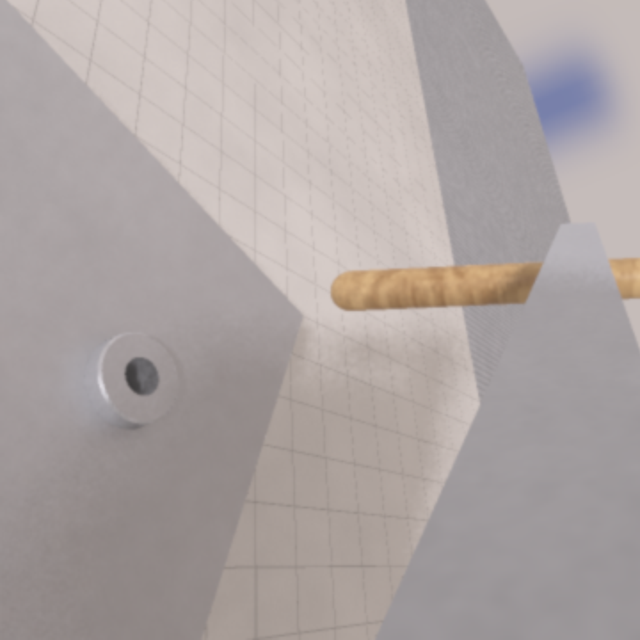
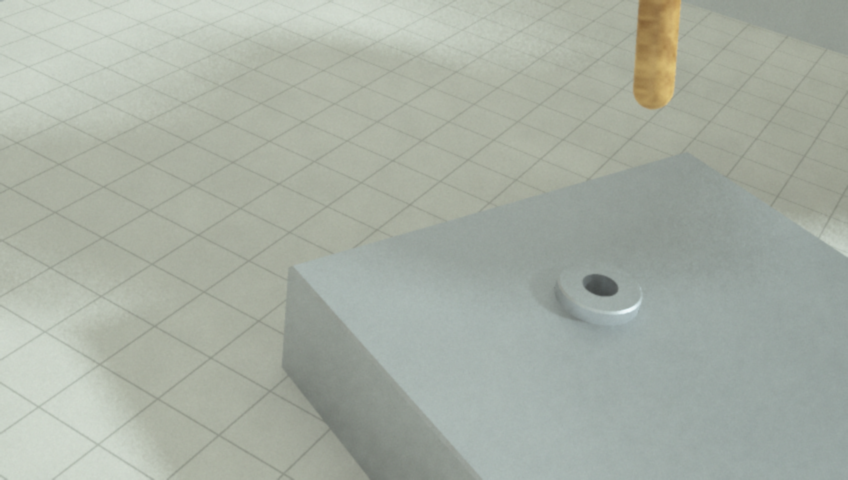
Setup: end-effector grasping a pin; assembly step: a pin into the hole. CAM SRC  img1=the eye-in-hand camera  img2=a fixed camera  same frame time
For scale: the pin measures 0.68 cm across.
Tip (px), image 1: (332,291)
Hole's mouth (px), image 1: (142,376)
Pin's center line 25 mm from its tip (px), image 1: (479,285)
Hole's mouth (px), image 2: (600,285)
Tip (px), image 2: (651,108)
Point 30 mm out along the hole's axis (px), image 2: (638,151)
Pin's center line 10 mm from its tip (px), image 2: (656,49)
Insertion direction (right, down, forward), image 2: [-0.13, 0.81, 0.57]
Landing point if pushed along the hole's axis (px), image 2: (600,289)
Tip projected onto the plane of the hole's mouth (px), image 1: (140,369)

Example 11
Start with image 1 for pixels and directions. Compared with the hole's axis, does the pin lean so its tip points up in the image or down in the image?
Up

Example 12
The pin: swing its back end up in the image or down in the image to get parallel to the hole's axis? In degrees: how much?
19° up

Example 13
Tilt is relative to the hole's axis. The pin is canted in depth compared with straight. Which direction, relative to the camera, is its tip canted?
Toward the camera

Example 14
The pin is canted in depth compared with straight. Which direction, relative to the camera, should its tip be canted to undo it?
Away from the camera

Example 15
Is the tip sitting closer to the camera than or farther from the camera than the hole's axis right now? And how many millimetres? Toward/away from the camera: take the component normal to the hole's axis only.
0 mm

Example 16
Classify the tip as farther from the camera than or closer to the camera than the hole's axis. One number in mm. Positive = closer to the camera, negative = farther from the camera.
0
